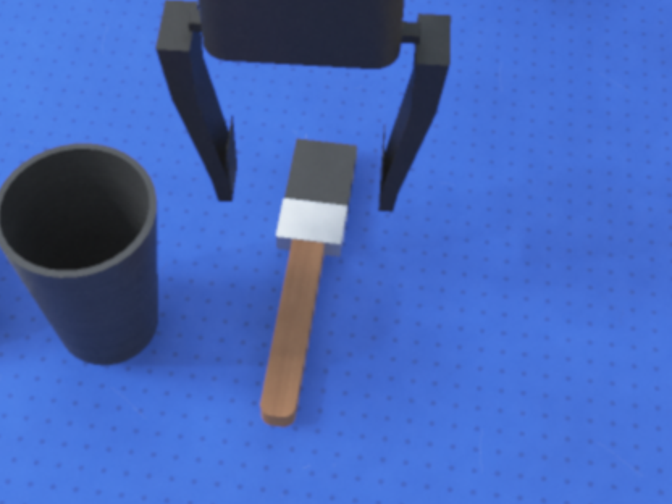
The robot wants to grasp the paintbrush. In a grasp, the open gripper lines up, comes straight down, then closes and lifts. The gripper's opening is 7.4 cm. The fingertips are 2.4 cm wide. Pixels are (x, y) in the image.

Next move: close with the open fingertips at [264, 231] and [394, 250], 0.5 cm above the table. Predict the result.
It's held firmly, and lifts cleanly.
